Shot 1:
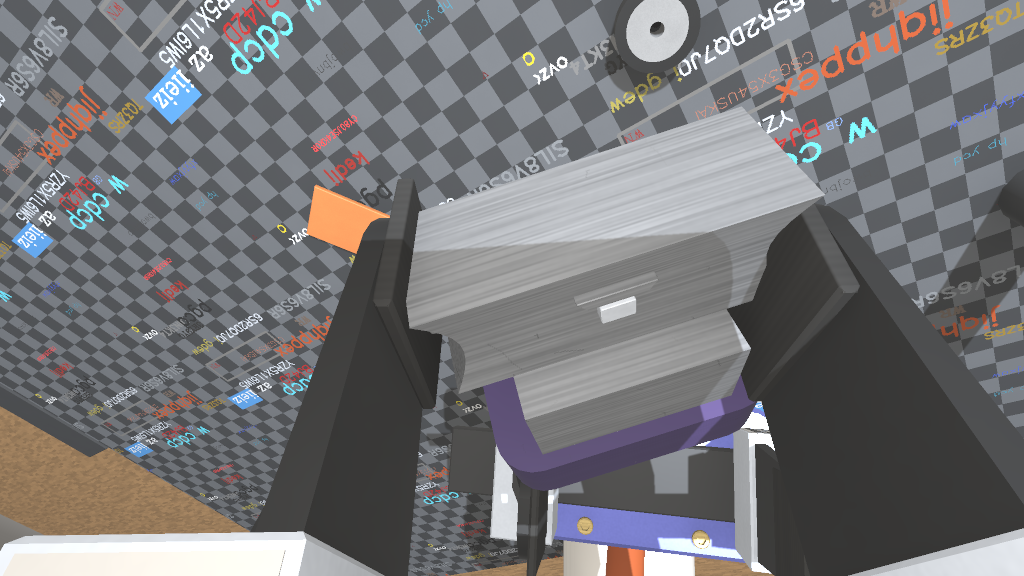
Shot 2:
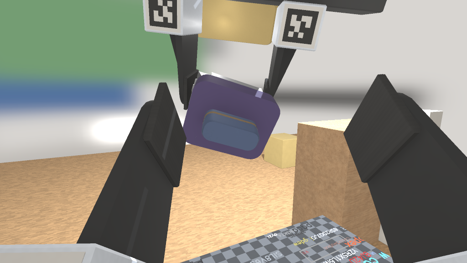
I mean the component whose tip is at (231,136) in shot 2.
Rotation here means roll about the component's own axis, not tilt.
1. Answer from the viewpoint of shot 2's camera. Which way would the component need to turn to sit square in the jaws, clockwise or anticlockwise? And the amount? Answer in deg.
13 deg anticlockwise
